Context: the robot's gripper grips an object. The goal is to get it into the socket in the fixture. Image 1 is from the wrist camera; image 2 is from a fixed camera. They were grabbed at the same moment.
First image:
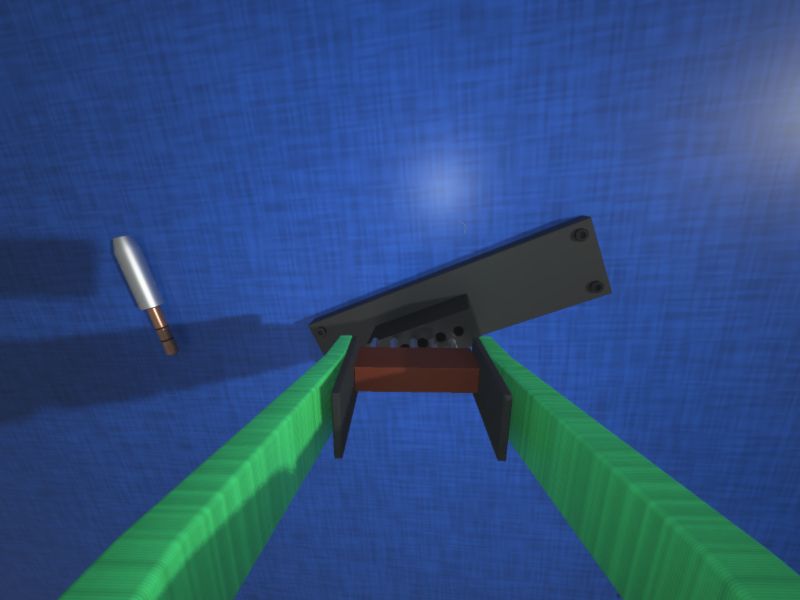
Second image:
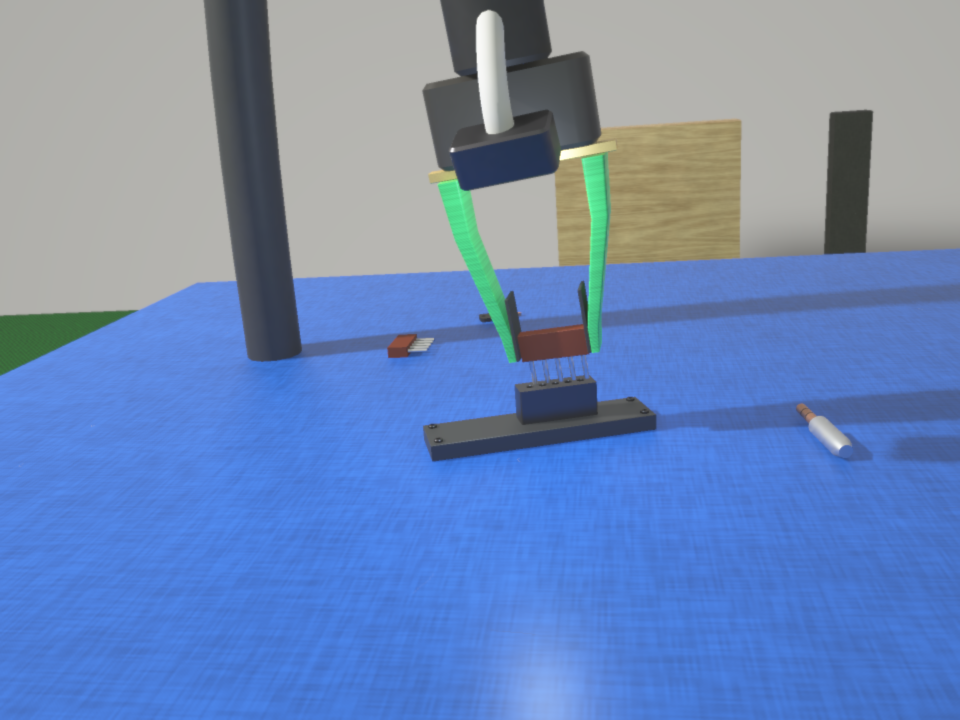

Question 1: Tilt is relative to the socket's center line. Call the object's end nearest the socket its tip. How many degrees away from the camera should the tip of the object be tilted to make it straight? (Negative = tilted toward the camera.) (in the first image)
-4°
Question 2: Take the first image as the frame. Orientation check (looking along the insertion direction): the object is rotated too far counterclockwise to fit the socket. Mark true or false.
False
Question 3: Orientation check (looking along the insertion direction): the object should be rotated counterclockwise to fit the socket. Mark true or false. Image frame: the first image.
True
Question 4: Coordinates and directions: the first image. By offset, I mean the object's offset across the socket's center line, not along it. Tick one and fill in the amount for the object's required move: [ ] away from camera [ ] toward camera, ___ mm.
Away from camera, 1 mm
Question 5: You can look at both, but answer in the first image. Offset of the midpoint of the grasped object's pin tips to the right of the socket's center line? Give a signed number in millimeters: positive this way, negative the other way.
-4
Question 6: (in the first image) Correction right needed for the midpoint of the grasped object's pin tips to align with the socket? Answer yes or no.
yes
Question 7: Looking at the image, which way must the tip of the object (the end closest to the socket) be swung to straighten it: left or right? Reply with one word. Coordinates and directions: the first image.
right
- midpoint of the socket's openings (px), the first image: [422, 343]
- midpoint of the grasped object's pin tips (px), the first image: [413, 341]
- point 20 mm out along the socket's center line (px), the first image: [419, 367]
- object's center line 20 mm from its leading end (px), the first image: [415, 363]
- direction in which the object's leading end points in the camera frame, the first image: [0.02, -0.27, 0.96]
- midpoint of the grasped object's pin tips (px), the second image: [561, 380]
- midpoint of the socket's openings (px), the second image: [555, 383]
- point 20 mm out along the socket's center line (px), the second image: [553, 351]
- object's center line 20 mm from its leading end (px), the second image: [555, 349]
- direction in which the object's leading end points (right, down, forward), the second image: [0.20, 0.93, 0.30]
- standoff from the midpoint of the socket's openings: 2 mm
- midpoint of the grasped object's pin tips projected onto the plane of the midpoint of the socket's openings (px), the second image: [561, 384]
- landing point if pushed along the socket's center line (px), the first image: [413, 339]
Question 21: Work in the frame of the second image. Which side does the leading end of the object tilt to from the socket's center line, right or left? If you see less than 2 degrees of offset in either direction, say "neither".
right
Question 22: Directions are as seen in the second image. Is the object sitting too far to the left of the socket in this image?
No
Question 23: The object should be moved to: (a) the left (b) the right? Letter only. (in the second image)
a
